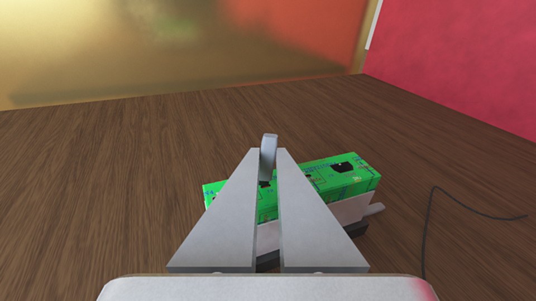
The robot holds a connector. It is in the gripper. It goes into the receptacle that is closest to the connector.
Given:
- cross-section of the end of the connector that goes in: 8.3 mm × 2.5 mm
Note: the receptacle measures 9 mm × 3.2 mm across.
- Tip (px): (263, 184)
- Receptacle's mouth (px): (265, 186)
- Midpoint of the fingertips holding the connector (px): (267, 151)
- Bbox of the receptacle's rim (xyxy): [260, 184, 270, 188]
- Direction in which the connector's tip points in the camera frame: [-0.12, 0.81, 0.58]
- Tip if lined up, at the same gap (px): (265, 184)
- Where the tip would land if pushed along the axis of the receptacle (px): (263, 186)
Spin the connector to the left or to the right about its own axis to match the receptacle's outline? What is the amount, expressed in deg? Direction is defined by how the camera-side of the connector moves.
Unclear from this view: probably between 14° right and 47° right. A closer look or another angle would help.
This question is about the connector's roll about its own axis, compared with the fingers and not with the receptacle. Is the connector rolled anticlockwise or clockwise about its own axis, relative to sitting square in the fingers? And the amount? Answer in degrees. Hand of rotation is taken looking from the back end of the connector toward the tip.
Can't tell exactly from this view: somewhere between 21° clockwise and 12° anticlockwise. A closer look or another angle would help.
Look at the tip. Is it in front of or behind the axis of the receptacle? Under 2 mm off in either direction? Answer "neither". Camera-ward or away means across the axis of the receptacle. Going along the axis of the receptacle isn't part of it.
neither
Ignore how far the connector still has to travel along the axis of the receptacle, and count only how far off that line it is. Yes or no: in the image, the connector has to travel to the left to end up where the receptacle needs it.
No
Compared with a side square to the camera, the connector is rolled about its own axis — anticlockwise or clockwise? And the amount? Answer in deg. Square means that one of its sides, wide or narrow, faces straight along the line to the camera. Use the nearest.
Hard to tell from this view: probably between 21° clockwise and 12° anticlockwise. A closer look or another angle would help.
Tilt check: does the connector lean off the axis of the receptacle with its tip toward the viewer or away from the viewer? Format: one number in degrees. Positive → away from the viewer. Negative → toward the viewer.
-1
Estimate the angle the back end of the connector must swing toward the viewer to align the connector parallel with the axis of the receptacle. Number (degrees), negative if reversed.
+1
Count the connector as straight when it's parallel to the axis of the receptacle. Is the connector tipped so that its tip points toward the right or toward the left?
Its tip points toward the left.
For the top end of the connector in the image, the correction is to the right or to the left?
left
